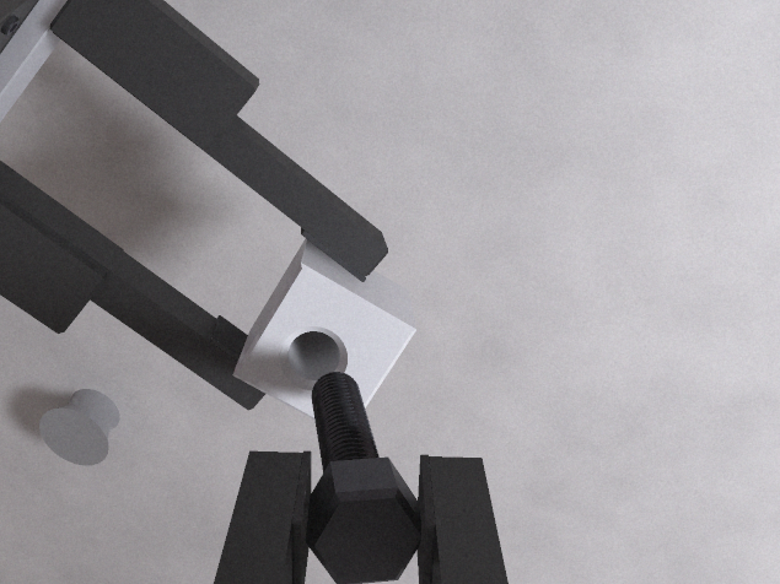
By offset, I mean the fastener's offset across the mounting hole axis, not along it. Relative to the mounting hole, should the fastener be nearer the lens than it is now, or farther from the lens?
Nearer

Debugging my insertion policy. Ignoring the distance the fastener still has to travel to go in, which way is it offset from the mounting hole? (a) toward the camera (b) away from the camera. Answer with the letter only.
b

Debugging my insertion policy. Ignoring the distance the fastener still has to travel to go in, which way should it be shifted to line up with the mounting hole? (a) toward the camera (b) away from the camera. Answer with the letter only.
a

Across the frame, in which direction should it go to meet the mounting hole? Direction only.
left

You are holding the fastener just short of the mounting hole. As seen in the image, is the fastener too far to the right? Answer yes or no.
Yes

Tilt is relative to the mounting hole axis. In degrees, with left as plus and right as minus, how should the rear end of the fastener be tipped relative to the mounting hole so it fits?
+7°

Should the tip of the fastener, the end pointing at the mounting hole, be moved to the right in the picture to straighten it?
Yes

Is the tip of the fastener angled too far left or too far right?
Too far left
